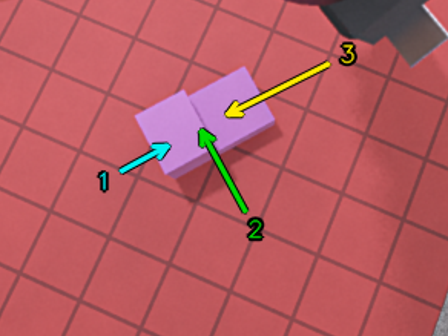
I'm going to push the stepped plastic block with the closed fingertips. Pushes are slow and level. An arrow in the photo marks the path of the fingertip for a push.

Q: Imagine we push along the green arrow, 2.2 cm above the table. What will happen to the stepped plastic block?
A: It slides along with almost no turn.
